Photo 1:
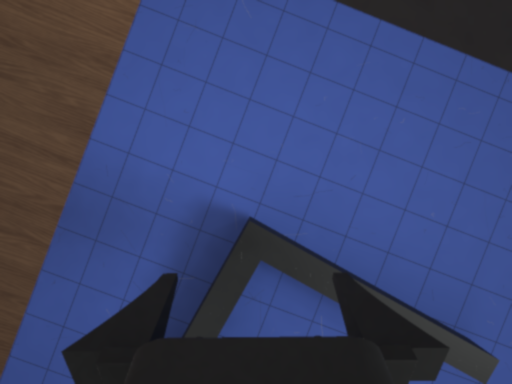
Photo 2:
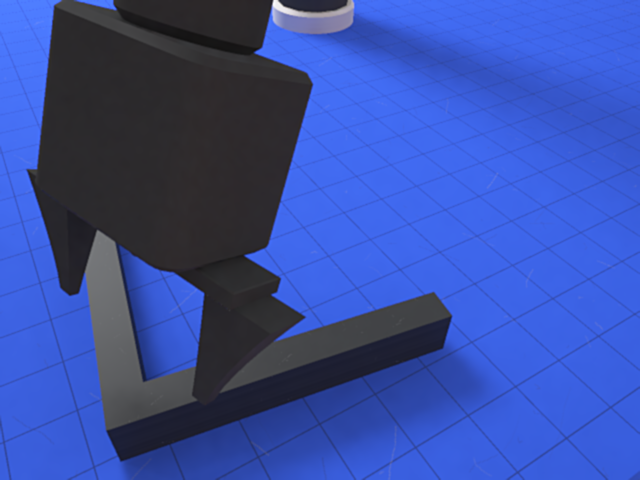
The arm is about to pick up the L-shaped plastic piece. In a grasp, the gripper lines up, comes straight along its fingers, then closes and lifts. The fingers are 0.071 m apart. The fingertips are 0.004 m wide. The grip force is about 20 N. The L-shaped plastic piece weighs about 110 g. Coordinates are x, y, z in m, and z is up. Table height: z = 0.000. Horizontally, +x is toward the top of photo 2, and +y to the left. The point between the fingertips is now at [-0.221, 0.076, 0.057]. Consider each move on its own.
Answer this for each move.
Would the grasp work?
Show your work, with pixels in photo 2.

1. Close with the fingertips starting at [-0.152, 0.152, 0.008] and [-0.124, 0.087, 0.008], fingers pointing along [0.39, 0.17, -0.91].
Open fingertips: [36, 290] and [173, 254]
Their height above the table: 0.008 m
Way in: clear.
The fingers overlap it by 0.020 m from their tips.
Width at the pads: 0.016 m
Once gripped, the pads press on it head-on.
Weight: about 110 g
Center of mass: [195, 325]
The pads can hold that.
Answer: Yes

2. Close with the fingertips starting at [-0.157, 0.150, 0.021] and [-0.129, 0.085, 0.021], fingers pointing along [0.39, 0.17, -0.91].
Open fingertips: [28, 279] and [171, 243]
Their height above the table: 0.021 m
Way in: clear.
The fingers overlap it by 0.005 m from their tips.
Width at the pads: 0.015 m
Once gripped, the pads press on it head-on.
Weight: about 110 g
Center of mass: [195, 325]
The pads can hold that.
Answer: Yes
